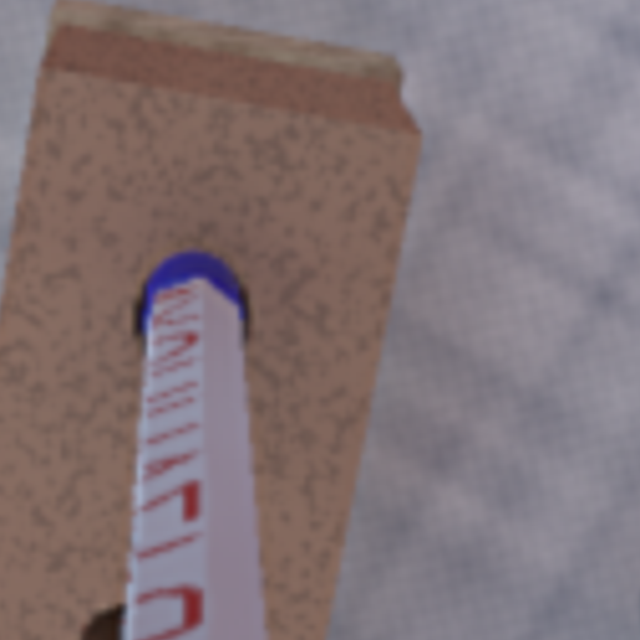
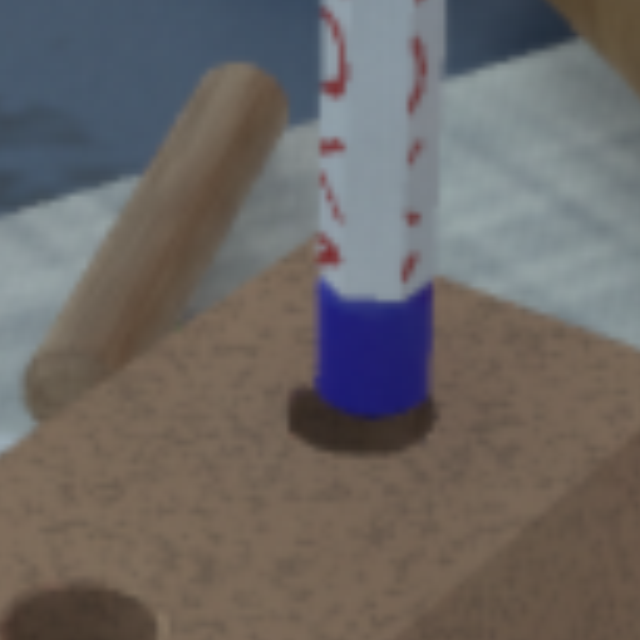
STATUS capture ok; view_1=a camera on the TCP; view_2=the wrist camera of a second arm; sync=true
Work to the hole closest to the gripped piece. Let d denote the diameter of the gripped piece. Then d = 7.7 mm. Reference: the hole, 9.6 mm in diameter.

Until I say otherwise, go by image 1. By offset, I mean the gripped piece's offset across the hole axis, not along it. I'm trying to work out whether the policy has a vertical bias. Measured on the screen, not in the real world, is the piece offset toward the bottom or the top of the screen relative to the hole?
Top
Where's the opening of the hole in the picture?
(193, 318)
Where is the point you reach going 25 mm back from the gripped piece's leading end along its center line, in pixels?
(193, 383)
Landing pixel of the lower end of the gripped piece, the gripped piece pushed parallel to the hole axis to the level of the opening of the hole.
(193, 293)
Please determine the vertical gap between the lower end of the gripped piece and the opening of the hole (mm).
0.1
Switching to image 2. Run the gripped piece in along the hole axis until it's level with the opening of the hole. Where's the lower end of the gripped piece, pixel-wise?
(372, 398)
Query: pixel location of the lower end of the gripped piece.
(372, 396)
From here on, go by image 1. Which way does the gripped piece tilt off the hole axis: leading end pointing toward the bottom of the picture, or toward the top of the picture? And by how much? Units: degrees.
0°
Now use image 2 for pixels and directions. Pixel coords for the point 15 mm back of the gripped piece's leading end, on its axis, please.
(378, 201)
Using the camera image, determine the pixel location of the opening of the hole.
(359, 413)
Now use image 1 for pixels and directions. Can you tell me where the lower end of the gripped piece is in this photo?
(193, 293)
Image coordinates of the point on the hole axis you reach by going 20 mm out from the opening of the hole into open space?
(193, 390)
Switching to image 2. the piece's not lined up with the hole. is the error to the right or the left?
to the right
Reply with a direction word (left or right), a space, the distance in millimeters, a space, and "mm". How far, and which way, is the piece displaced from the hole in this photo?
right 0.8 mm
